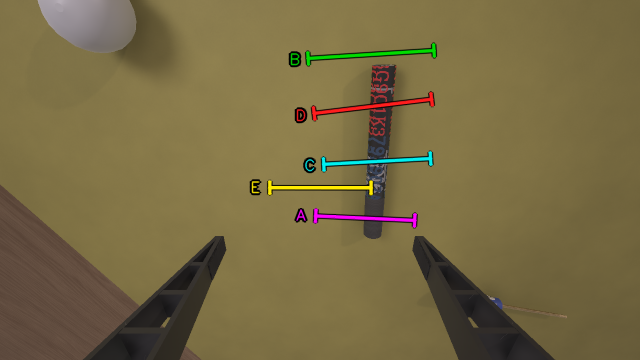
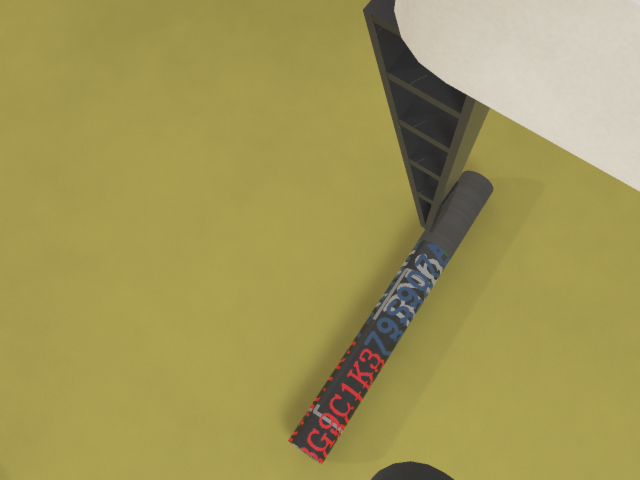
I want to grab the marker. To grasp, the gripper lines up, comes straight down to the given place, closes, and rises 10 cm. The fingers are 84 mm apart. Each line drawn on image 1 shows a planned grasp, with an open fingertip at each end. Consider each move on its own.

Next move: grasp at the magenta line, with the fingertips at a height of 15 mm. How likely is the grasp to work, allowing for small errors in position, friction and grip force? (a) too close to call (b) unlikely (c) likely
b

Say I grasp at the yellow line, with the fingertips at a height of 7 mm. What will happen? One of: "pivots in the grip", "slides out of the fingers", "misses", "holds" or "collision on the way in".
collision on the way in

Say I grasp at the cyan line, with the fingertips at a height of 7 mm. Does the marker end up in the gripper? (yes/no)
yes

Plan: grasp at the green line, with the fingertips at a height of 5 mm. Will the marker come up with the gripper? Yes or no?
No
